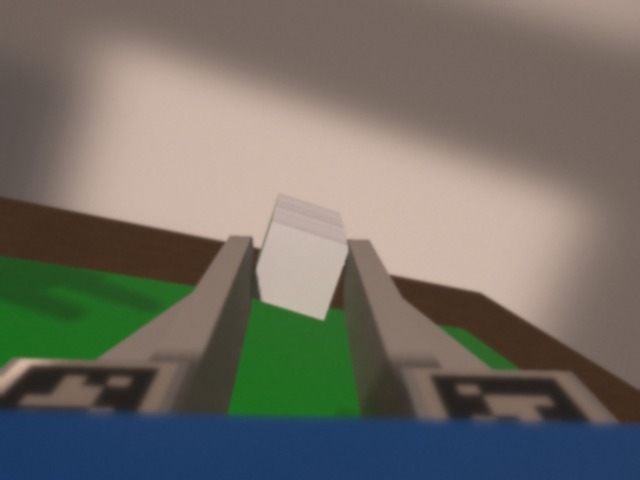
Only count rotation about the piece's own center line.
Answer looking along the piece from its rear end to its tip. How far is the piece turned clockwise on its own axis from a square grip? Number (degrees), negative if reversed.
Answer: +16.5
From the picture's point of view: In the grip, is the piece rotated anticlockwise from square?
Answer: No
